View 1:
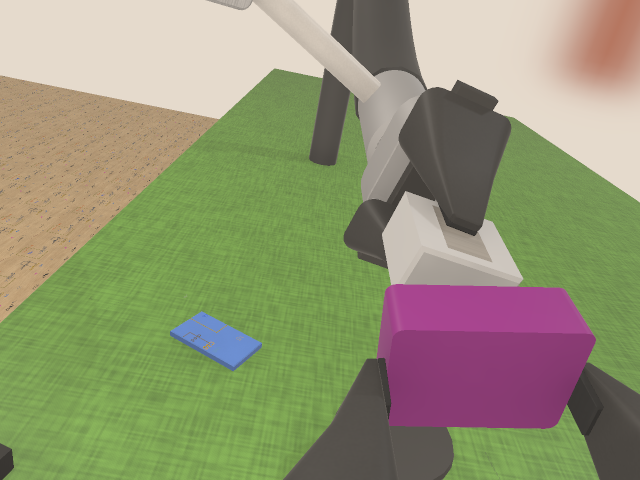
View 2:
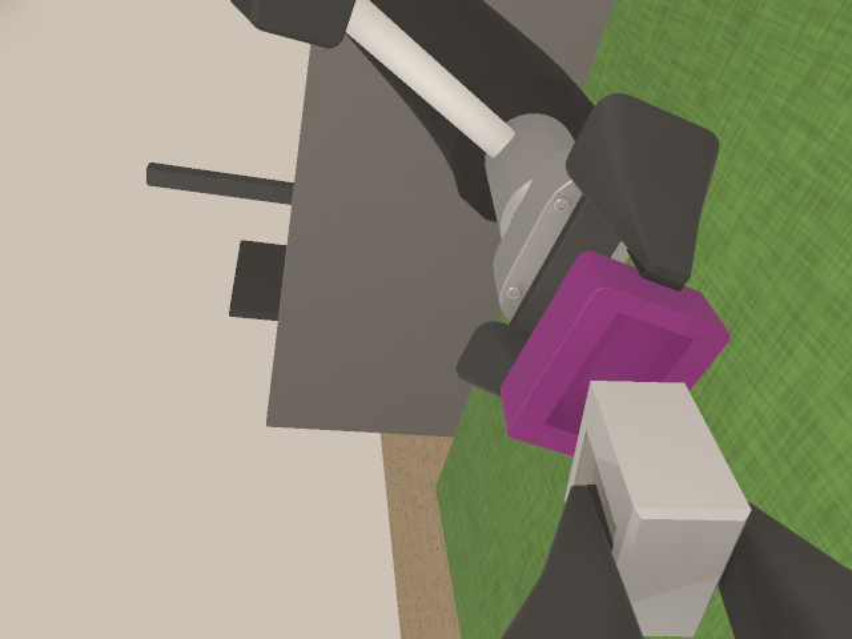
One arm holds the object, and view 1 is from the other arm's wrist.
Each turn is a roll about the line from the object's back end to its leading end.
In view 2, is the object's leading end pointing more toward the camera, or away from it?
Away
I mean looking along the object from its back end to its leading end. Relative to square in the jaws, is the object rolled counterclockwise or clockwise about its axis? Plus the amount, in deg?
Clockwise, 2.2°
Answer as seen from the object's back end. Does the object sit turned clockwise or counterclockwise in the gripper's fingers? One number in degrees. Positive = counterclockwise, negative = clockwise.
-2.2
